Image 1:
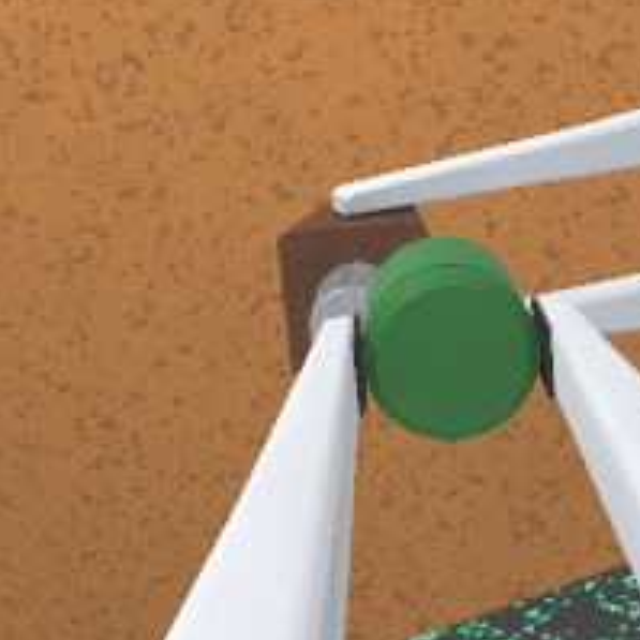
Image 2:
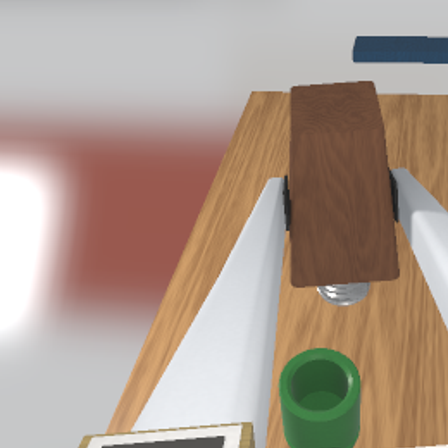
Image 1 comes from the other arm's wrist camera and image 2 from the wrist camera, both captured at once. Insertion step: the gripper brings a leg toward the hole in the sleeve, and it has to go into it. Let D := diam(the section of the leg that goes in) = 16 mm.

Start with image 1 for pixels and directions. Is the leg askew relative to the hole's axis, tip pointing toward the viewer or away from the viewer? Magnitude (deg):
Away, 2°
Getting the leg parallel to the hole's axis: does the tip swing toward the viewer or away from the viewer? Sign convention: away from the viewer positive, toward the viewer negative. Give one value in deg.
-2
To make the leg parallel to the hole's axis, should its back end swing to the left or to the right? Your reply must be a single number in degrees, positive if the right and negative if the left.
-2
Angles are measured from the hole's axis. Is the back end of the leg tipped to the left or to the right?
right
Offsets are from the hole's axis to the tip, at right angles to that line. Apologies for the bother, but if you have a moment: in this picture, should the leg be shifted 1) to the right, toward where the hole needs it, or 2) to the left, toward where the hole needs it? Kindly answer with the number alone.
1
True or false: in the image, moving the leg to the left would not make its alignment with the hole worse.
False
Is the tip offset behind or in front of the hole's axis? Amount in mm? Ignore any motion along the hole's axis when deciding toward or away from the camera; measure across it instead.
Behind, 9.3 mm
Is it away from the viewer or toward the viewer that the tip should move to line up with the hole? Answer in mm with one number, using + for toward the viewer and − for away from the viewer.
+9.3
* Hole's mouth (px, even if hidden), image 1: (443, 311)
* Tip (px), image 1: (353, 329)
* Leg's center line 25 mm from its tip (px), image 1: (361, 289)
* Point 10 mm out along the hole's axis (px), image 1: (440, 295)
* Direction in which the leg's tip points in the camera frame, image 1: [0.02, 0.26, -0.97]
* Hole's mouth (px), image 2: (319, 381)
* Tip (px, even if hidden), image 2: (343, 285)
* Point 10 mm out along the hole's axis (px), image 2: (318, 360)
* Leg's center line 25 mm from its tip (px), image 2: (340, 224)
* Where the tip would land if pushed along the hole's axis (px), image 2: (344, 336)
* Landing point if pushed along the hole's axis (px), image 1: (349, 372)
